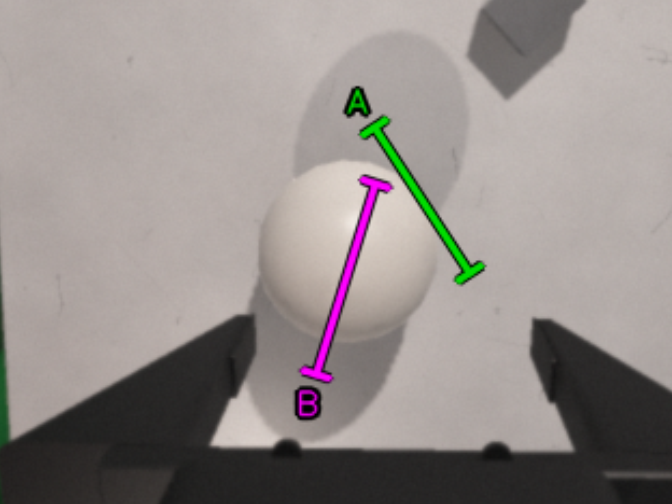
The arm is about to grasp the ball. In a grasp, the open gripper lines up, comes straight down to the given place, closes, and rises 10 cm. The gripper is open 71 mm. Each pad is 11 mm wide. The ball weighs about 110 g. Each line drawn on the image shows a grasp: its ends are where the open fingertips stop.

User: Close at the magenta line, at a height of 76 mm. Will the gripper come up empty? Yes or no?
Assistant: Yes
